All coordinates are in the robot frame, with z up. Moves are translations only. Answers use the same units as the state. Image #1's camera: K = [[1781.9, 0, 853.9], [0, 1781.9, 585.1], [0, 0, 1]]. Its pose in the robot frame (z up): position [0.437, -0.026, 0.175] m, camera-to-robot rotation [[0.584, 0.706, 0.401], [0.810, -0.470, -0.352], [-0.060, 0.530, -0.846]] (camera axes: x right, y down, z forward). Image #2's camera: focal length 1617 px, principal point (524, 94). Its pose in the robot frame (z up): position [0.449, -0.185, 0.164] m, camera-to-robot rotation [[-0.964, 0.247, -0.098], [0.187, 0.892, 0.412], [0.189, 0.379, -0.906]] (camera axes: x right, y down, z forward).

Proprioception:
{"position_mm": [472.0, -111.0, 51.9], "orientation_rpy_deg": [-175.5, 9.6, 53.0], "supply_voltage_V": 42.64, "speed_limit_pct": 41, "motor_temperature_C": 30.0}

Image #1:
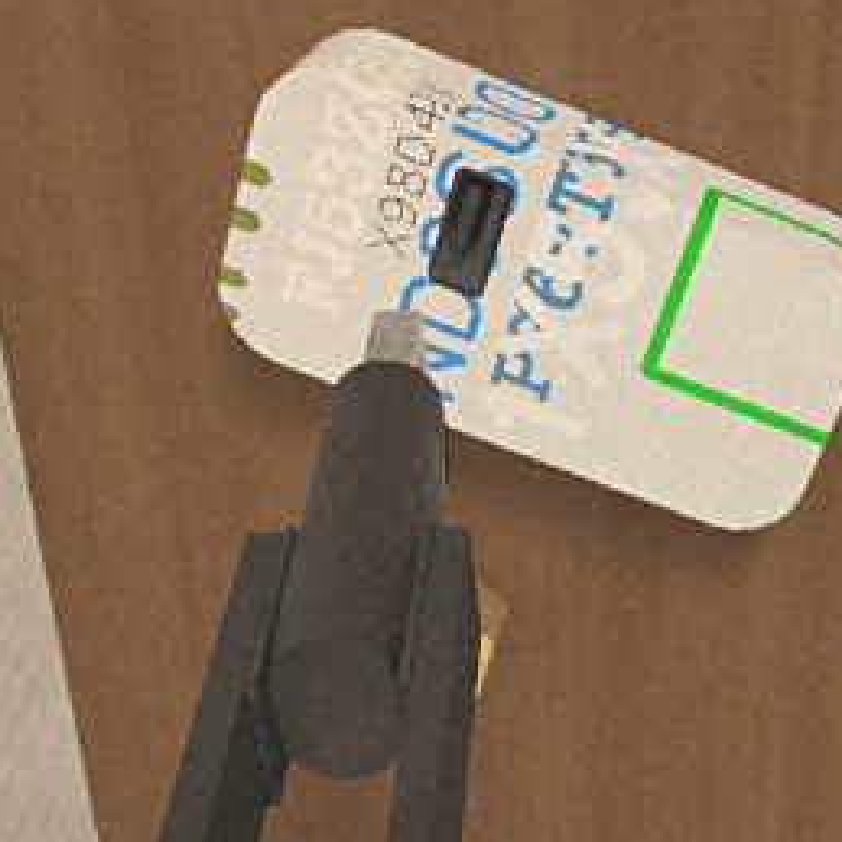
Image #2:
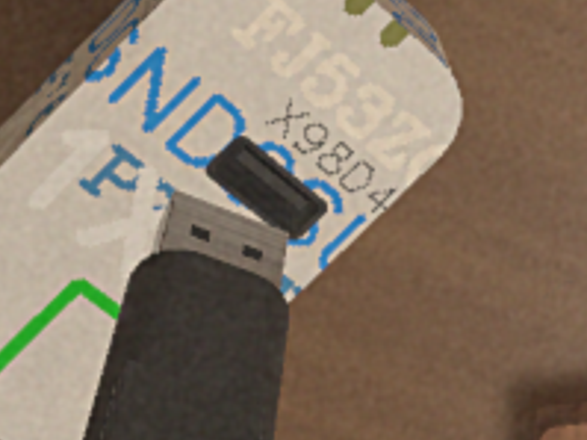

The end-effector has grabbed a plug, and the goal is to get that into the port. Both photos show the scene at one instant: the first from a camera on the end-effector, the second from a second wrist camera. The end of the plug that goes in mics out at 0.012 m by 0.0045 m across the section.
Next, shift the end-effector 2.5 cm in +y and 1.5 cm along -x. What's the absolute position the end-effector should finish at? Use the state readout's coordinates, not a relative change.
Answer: [457.0, -86.0, 51.9]

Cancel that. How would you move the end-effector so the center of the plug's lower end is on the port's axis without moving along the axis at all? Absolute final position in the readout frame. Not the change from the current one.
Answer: [468.3, -105.1, 51.9]
